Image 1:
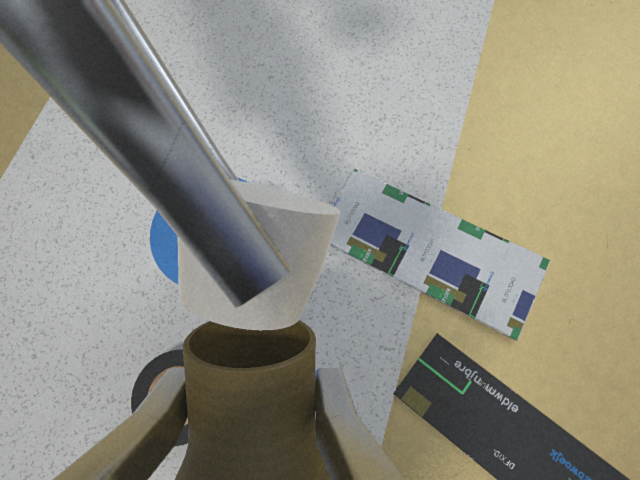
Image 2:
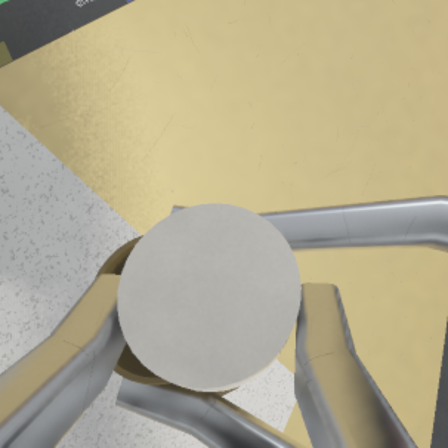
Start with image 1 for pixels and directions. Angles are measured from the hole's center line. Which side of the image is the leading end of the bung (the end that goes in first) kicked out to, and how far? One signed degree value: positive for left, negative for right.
13°
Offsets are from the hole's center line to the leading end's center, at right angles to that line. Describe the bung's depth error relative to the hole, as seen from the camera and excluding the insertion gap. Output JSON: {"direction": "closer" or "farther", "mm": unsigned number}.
{"direction": "closer", "mm": 15.2}
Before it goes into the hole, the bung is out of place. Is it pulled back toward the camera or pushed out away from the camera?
Pulled back
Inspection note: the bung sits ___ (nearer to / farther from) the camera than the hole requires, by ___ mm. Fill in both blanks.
Nearer to, 15.2 mm
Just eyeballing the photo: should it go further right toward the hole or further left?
It should go further right.
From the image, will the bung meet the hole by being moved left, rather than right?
No
